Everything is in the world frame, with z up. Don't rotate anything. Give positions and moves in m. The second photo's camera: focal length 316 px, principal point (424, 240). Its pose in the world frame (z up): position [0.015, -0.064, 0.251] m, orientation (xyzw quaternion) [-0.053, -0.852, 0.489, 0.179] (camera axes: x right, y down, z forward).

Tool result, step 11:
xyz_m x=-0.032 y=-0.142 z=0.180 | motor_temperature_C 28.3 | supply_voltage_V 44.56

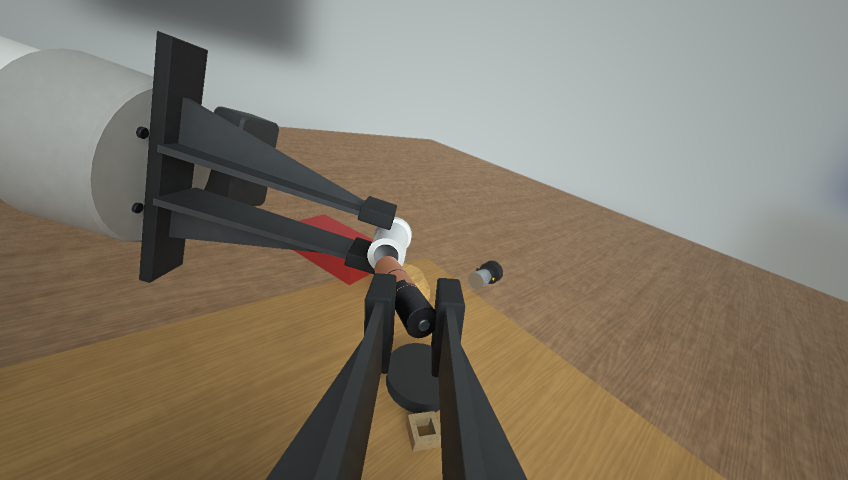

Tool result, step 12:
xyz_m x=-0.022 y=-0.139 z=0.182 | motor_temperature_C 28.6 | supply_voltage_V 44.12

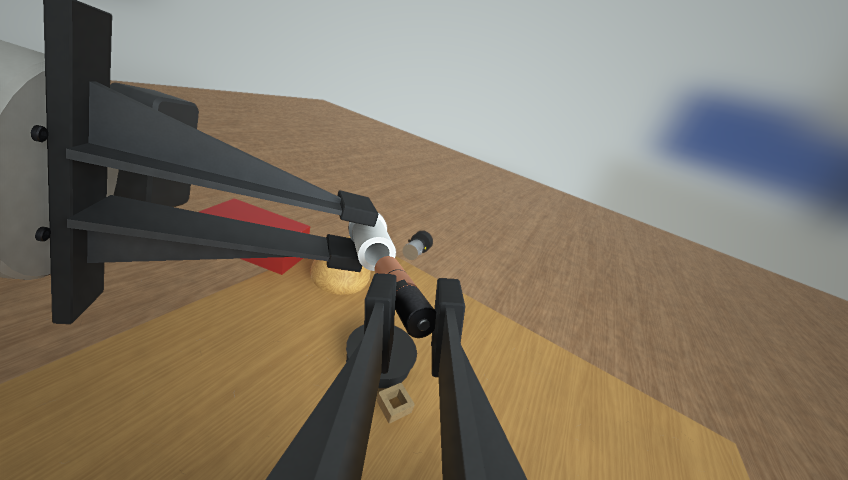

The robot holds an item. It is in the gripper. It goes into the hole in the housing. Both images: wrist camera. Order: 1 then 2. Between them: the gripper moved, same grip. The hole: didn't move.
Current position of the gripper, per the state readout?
x=-0.022 y=-0.139 z=0.182
